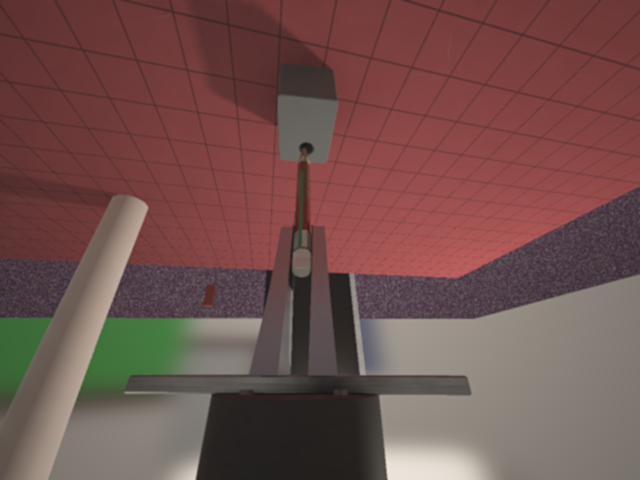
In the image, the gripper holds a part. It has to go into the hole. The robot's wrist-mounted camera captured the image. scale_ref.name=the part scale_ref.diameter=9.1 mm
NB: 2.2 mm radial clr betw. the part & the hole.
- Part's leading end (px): [304, 146]
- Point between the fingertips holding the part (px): [304, 230]
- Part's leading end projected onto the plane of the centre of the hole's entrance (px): [304, 131]
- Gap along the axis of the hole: 19.0 mm
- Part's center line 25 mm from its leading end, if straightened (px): [304, 168]
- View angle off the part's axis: 28 degrees
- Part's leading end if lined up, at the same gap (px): [306, 163]

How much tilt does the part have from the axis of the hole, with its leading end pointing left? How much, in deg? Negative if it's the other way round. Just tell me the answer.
-1
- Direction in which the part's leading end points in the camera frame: [-0.03, -0.76, 0.65]
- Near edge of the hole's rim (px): [306, 142]

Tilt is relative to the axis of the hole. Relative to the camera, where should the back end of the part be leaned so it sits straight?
Away from the camera

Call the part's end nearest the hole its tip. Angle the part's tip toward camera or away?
toward

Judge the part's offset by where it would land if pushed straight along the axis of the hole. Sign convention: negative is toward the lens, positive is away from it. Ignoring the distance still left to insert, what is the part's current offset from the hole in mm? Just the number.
-17.9

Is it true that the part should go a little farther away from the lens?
Yes
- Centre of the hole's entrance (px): [306, 149]
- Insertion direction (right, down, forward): [-0.04, -0.87, 0.49]
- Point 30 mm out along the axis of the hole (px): [306, 173]

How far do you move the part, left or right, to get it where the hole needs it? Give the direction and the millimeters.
1.5 mm right

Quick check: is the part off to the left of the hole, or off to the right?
It's off to the left.
